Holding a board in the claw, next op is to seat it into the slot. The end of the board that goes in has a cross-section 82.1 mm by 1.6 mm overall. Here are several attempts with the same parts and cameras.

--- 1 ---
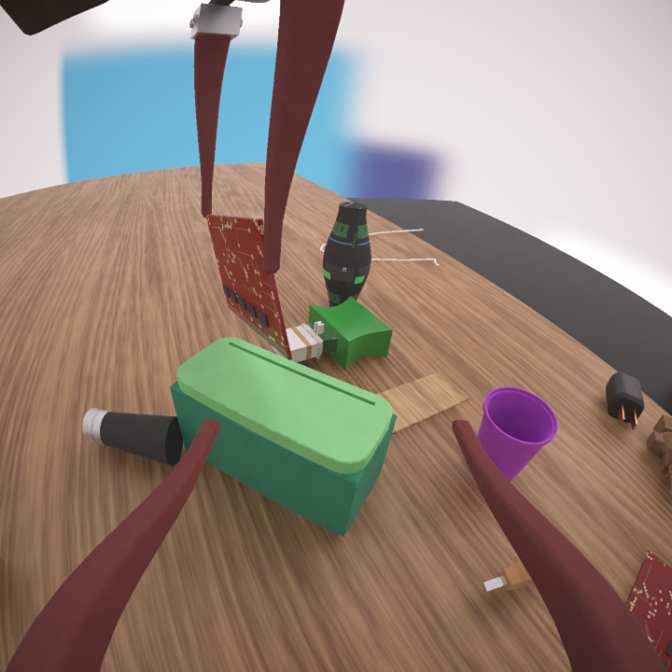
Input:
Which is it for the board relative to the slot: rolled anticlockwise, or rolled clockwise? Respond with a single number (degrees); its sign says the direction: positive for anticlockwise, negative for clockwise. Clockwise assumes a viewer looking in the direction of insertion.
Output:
-30.3
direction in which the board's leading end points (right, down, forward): [0.14, 0.89, 0.44]

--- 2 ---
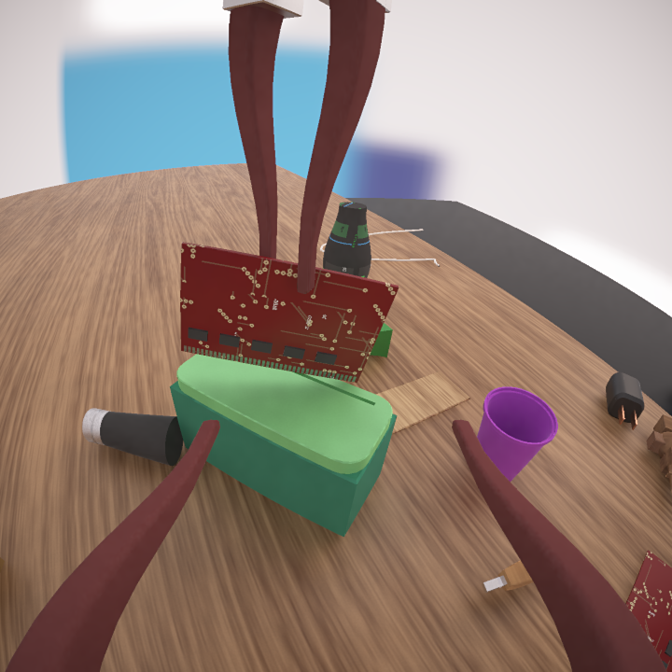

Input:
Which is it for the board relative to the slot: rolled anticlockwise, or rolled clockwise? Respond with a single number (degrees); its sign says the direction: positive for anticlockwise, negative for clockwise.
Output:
29.6
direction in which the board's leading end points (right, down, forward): [-0.26, 0.73, 0.63]

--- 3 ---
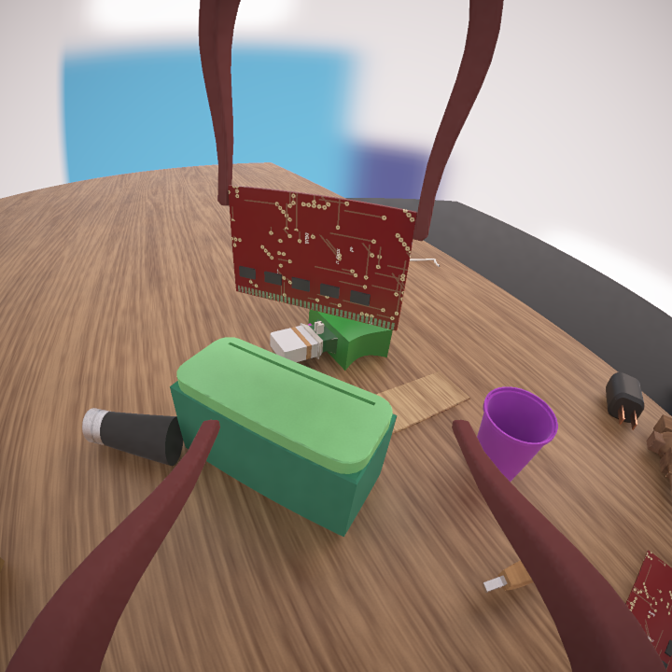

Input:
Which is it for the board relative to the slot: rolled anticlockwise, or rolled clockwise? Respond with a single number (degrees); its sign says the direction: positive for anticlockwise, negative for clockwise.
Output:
7.9
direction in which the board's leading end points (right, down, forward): [-0.06, 0.79, 0.61]

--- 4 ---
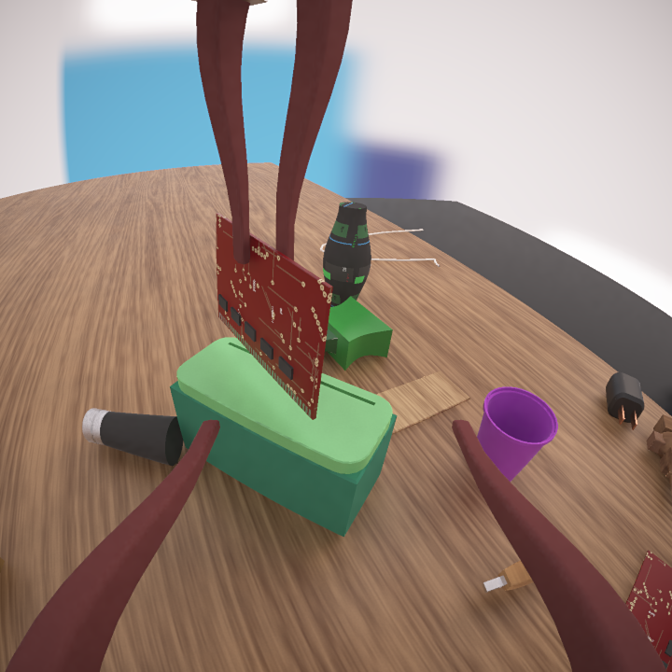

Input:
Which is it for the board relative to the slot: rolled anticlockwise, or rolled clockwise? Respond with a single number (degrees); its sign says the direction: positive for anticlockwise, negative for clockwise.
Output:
-23.5
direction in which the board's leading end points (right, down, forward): [-0.12, 0.82, 0.55]

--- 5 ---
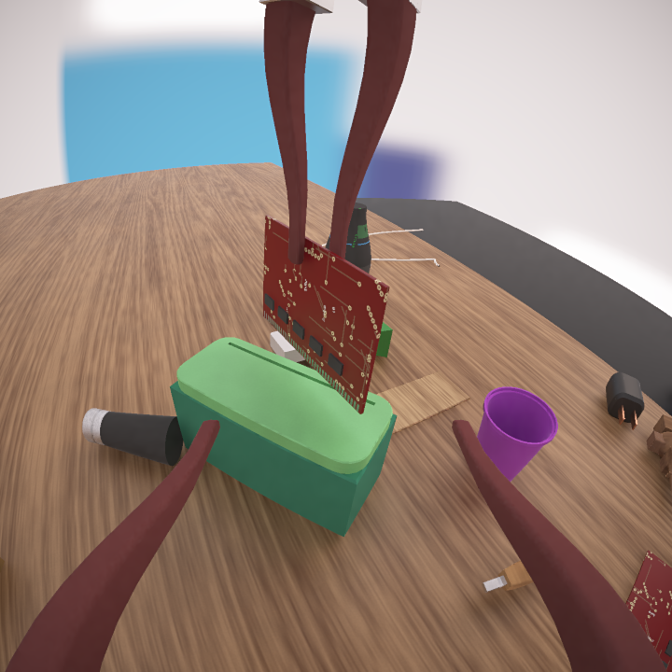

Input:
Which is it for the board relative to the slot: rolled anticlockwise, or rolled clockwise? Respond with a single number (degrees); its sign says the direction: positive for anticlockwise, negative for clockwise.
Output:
-26.7
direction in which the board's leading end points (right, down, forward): [-0.11, 0.83, 0.55]

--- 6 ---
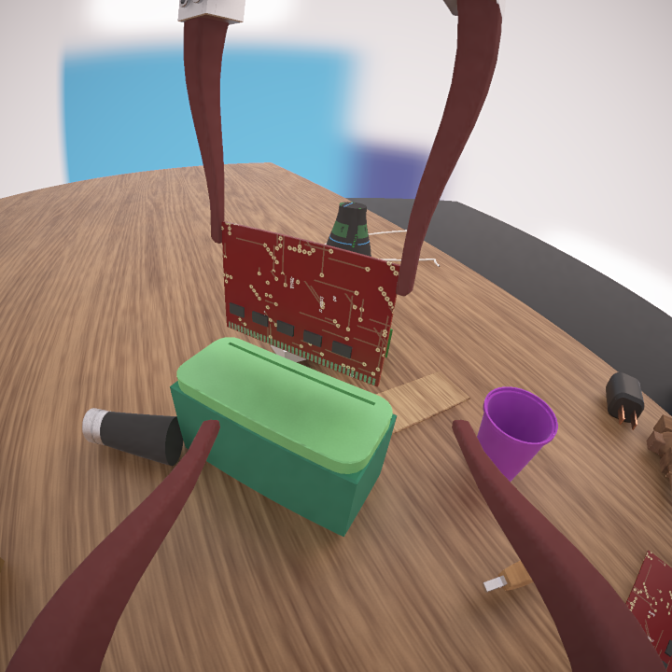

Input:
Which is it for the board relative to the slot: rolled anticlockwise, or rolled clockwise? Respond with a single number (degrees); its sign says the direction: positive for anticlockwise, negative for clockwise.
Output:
0.0
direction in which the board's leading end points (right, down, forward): [-0.09, 0.83, 0.55]

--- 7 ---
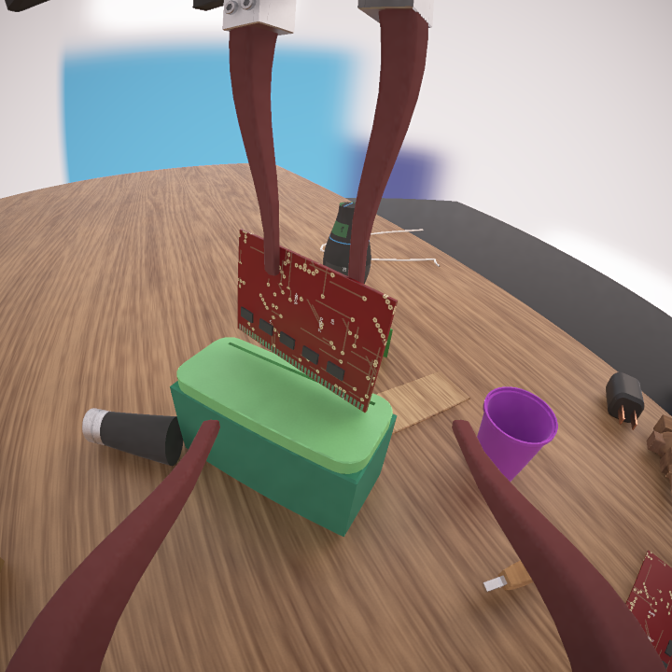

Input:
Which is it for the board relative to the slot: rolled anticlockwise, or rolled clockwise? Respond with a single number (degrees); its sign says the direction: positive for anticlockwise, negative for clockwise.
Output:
-10.5
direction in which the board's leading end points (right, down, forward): [-0.14, 0.81, 0.57]

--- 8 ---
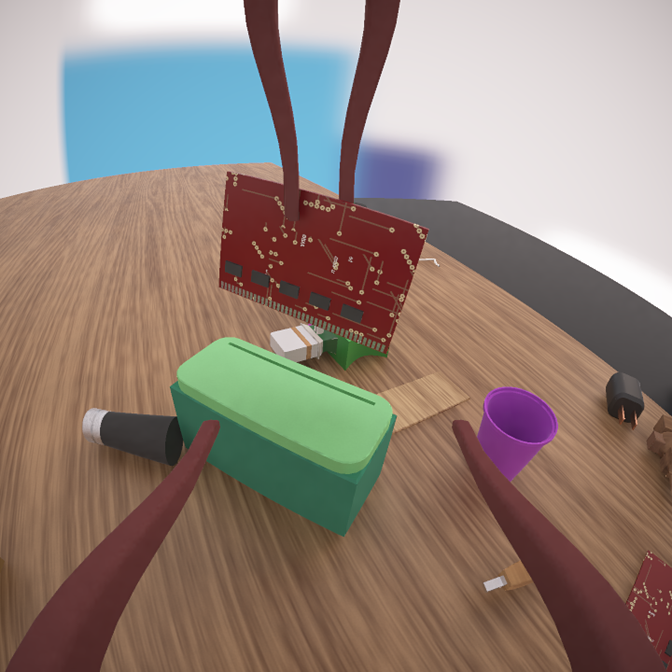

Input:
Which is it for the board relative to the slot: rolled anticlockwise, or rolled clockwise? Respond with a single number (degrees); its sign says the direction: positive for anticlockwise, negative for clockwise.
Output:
6.2
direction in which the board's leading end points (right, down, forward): [-0.20, 0.79, 0.58]
